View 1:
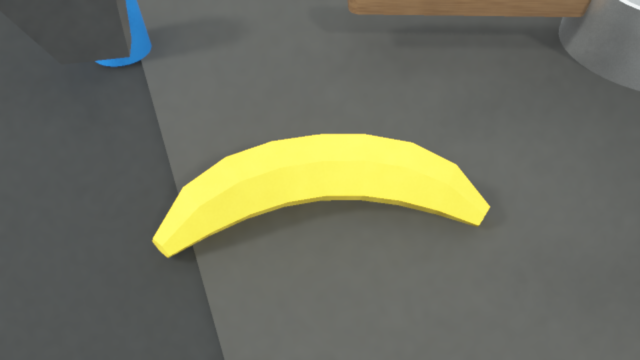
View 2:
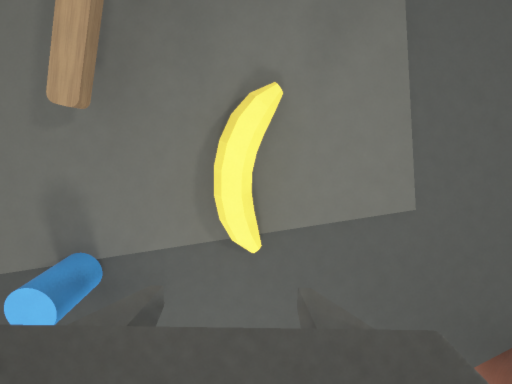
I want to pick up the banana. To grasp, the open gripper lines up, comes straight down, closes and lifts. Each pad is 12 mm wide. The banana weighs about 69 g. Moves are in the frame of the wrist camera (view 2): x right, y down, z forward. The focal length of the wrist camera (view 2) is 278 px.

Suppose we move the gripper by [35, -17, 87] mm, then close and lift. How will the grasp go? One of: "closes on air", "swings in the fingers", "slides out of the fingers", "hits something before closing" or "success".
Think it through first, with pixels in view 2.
Open fingertips: [239, 236] and [323, 237]
Their height above the table: 21 mm
Way in: a finger hits the banana at [233, 231].
Answer: hits something before closing

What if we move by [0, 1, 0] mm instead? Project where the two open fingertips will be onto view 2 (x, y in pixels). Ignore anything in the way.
[163, 297] and [297, 299]

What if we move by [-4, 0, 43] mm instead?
[179, 271] and [282, 273]
